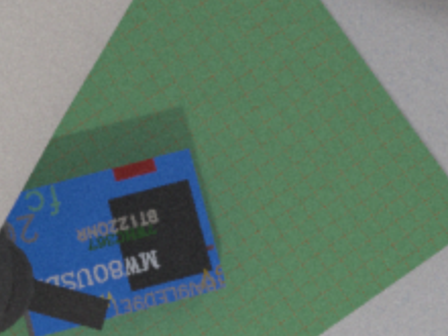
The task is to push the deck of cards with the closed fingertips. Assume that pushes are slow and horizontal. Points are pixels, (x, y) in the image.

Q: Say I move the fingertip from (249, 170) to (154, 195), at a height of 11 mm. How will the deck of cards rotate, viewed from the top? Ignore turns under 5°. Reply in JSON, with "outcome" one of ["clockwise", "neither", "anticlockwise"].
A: {"outcome": "anticlockwise"}
